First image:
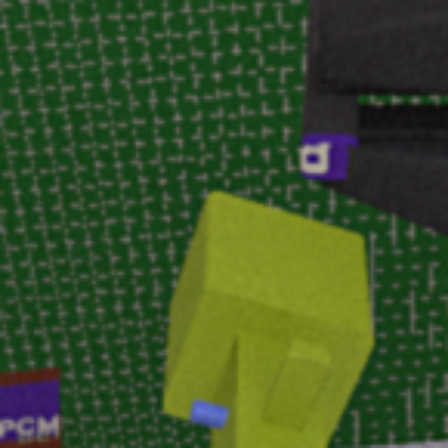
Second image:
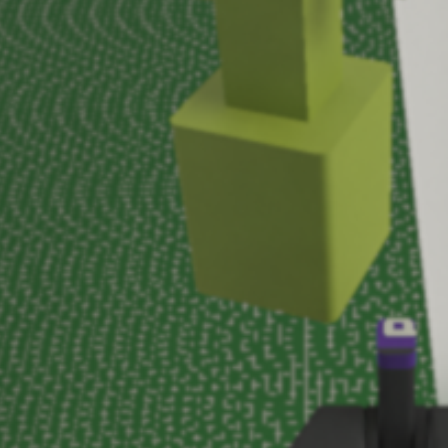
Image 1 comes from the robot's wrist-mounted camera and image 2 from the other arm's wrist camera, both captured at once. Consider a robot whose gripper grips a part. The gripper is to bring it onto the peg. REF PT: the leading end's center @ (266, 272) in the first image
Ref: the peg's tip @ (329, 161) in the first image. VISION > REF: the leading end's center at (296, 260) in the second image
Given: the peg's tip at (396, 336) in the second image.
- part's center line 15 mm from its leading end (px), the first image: (266, 359)
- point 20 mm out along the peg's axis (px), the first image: (326, 274)
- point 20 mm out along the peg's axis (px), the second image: (396, 143)
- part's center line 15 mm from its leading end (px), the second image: (287, 118)
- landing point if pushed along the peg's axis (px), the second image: (299, 299)
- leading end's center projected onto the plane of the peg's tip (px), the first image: (267, 248)
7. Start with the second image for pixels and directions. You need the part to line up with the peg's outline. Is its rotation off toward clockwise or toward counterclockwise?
It's off toward clockwise.
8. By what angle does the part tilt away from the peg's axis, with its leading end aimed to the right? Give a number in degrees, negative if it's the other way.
-1
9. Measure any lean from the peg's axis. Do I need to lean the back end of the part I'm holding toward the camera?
No.
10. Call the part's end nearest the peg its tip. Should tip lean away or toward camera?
toward
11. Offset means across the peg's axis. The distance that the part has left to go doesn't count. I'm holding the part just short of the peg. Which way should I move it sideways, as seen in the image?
Right.
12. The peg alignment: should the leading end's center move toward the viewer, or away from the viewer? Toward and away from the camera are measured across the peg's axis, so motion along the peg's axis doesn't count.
toward
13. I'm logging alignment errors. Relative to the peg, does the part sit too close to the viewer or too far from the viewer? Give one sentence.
It sits too far from the viewer.
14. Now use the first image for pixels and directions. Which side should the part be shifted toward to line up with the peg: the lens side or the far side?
the lens side
